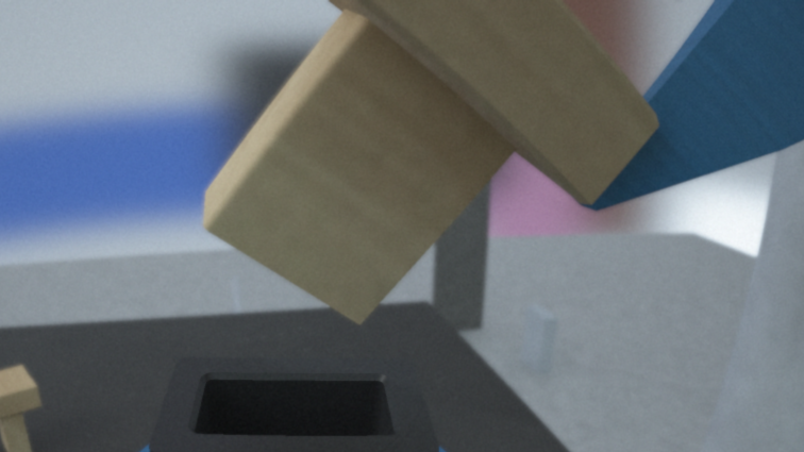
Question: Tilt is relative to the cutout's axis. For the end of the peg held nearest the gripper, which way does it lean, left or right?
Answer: right
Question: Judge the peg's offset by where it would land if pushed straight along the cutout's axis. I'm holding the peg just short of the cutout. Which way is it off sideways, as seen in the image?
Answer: Left.
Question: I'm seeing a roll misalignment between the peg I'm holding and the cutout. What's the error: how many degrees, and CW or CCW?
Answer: 8° CCW
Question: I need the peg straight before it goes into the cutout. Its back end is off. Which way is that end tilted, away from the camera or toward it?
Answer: Toward the camera.
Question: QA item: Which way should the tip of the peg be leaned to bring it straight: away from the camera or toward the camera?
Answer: The tip should be leaned 2° toward the camera.
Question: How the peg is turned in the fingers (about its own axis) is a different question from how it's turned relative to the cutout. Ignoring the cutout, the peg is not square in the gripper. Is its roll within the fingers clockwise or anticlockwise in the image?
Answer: Anticlockwise
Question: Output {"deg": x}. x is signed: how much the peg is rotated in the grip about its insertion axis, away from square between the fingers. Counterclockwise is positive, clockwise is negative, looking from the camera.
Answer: {"deg": 29}
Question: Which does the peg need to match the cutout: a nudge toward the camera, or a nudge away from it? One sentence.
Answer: It needs a nudge toward the camera.
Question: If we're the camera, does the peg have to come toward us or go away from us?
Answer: toward us
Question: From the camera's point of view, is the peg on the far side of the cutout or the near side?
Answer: The far side
